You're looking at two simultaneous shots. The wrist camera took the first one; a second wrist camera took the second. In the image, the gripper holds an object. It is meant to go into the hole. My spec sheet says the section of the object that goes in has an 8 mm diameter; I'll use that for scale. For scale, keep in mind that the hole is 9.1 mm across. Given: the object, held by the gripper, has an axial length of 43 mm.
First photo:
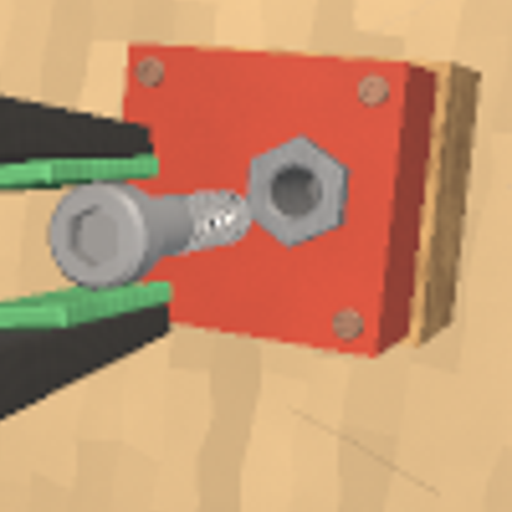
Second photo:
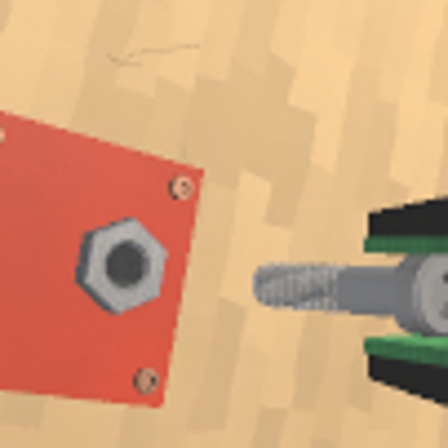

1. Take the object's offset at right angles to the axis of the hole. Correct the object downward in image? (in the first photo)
No
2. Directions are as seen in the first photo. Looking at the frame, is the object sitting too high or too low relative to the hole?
Too low
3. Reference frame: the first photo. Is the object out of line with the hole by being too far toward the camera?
Yes
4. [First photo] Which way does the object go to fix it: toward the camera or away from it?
Away from the camera, 4 mm.
